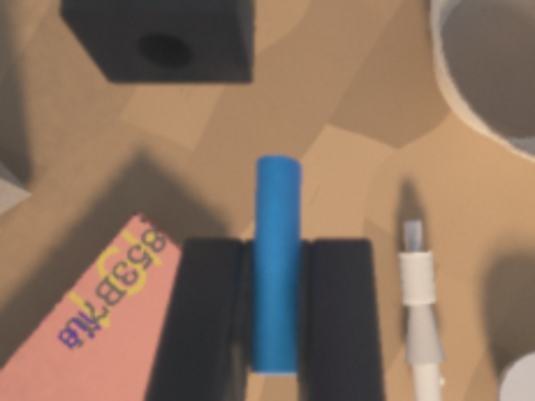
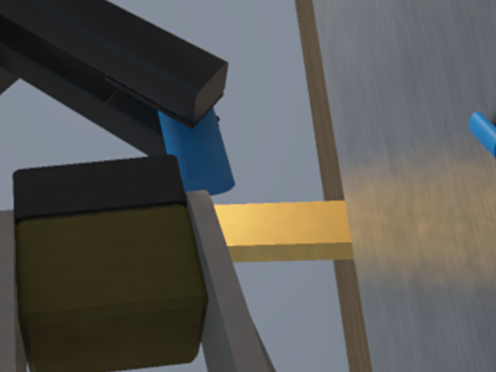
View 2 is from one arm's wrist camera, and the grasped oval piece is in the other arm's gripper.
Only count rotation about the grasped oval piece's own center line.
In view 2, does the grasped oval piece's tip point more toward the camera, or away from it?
toward

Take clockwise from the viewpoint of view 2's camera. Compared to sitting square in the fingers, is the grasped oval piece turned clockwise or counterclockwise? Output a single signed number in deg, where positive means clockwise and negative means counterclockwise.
6
